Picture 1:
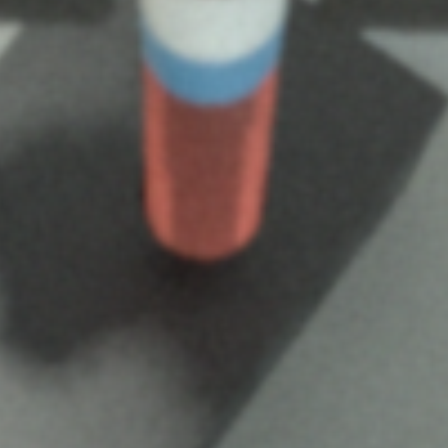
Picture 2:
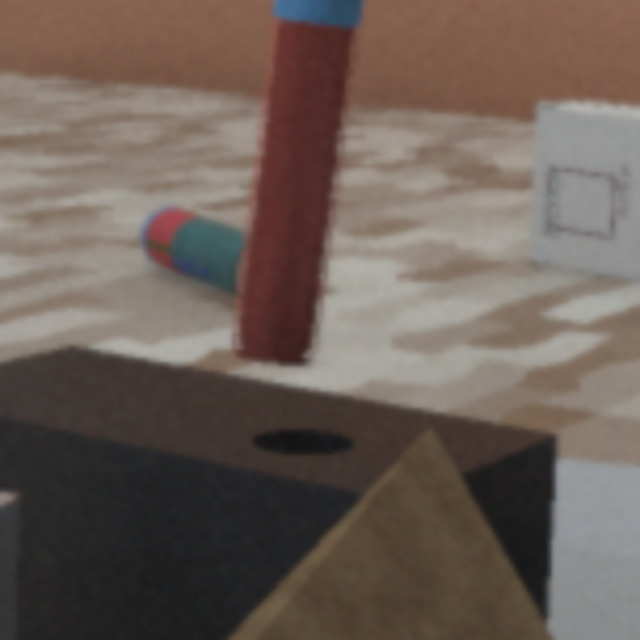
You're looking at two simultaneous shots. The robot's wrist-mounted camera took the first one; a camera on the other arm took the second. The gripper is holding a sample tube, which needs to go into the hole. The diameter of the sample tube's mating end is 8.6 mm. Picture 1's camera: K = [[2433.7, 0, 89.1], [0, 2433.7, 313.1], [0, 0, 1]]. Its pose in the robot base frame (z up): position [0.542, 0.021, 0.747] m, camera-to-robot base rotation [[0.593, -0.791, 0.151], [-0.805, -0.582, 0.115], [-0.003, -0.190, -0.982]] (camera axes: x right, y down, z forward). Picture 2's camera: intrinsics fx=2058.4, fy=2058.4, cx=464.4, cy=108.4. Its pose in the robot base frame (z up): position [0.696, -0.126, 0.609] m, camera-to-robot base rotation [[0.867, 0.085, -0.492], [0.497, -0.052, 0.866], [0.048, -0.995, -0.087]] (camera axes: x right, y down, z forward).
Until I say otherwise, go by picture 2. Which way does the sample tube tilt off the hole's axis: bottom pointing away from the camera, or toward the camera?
toward
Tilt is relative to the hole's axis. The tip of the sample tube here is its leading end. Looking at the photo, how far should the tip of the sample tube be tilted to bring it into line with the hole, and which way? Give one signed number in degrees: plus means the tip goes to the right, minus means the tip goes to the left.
5°
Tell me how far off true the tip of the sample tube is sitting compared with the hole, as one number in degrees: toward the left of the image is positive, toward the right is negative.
5°
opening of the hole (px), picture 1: [203, 191]
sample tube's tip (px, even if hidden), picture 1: [204, 207]
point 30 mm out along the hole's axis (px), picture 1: [221, 86]
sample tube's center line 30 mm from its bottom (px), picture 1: [210, 60]
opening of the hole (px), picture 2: [303, 442]
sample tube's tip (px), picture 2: [272, 357]
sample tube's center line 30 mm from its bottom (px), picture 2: [312, 57]
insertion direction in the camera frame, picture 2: [-0.05, 0.99, 0.09]
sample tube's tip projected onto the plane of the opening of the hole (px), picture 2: [269, 440]
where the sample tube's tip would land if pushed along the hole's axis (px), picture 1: [199, 232]
